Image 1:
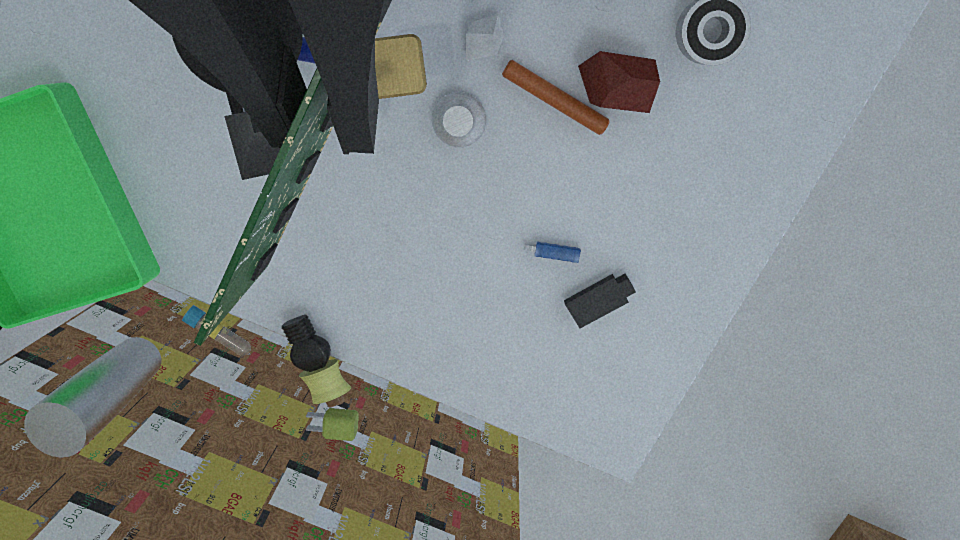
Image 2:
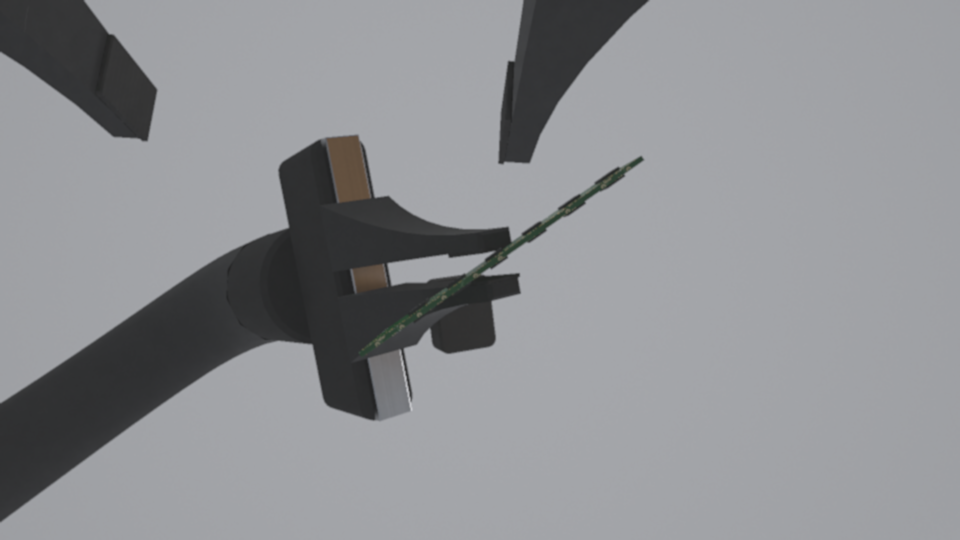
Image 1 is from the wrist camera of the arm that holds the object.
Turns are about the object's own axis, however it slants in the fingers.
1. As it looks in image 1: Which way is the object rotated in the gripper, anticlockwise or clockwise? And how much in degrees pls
24° clockwise

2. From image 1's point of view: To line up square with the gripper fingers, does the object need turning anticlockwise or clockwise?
Anticlockwise

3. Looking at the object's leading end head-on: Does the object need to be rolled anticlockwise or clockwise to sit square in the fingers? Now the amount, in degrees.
24° clockwise

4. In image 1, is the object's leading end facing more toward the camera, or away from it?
Away

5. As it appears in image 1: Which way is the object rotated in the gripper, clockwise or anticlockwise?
Clockwise
